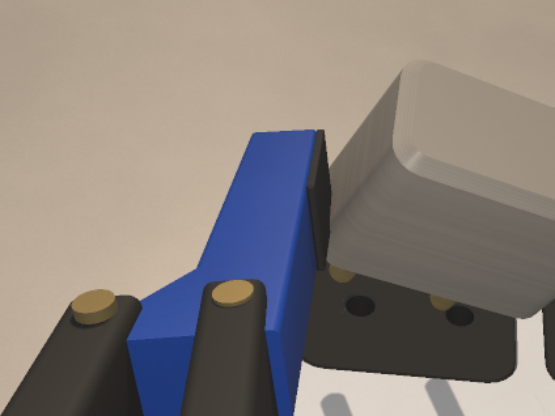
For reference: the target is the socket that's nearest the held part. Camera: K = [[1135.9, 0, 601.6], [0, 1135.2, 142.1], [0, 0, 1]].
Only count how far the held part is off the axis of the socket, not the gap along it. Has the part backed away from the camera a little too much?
No

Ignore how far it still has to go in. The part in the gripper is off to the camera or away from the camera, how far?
To the camera, 10 mm.

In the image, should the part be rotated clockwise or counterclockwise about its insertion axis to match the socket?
clockwise

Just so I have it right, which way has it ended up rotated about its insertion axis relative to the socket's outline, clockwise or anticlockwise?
Anticlockwise

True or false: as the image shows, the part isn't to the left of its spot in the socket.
False

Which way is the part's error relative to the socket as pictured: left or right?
Left

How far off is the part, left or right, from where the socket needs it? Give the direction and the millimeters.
4 mm left

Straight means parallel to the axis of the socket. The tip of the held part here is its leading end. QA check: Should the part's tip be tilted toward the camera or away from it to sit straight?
The tip should be tilted 15.0° toward the camera.

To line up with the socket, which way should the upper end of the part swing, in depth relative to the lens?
Away from the lens

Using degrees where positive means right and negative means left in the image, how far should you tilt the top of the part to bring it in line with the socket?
-19.2°

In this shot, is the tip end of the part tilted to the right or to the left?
It's tilted to the left.

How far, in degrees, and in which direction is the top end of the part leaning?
19.2° to the right
